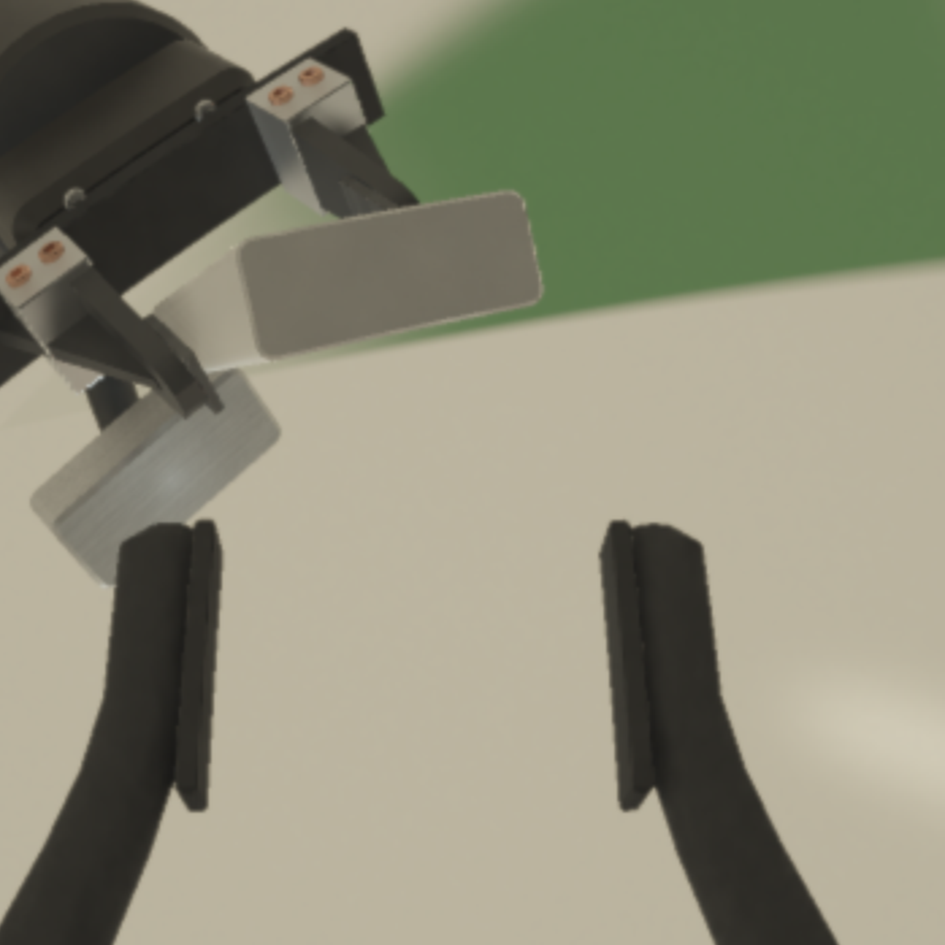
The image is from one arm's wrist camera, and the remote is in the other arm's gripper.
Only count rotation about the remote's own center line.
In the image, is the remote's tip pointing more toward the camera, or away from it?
toward
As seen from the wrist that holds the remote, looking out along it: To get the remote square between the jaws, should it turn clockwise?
yes
